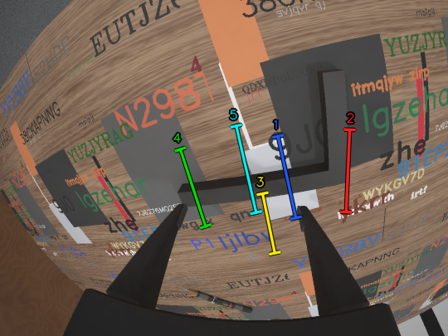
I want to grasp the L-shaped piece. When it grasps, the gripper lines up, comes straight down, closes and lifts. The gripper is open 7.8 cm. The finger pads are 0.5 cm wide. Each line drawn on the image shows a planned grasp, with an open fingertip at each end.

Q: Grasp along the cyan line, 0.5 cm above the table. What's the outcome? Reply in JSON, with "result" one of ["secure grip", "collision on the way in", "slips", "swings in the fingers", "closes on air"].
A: {"result": "secure grip"}
